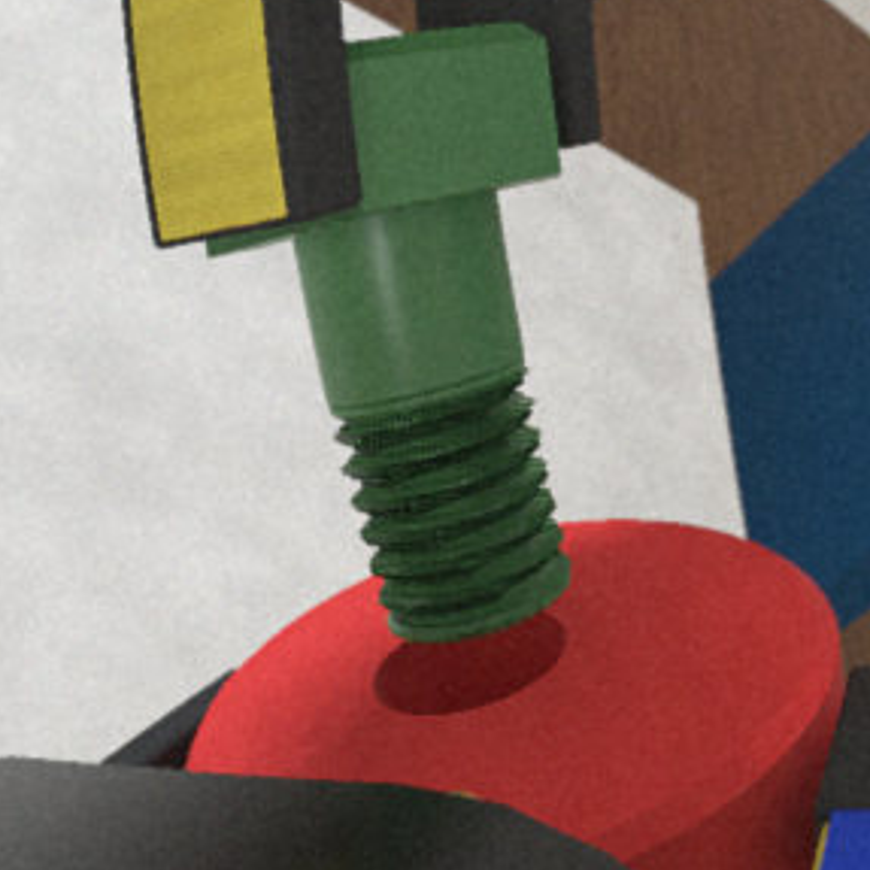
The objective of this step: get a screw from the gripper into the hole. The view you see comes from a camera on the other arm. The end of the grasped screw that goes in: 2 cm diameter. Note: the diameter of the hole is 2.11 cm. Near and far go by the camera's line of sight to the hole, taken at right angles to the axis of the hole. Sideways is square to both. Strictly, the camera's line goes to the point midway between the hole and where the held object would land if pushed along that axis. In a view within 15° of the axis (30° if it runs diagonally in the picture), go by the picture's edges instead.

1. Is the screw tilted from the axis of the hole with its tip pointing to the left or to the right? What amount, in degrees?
right, 0.2°

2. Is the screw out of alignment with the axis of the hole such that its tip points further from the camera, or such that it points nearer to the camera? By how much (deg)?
nearer, 4.8°
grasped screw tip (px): (480, 602)
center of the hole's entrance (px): (468, 657)
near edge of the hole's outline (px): (482, 706)
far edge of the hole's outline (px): (457, 615)
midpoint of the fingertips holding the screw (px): (403, 182)
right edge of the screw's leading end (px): (566, 577)
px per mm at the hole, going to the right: 9.6
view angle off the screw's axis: 70.6°
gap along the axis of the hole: 6.0 mm
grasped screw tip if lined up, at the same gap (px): (453, 605)
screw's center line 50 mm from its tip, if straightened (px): (377, 81)
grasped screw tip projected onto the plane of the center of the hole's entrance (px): (495, 655)
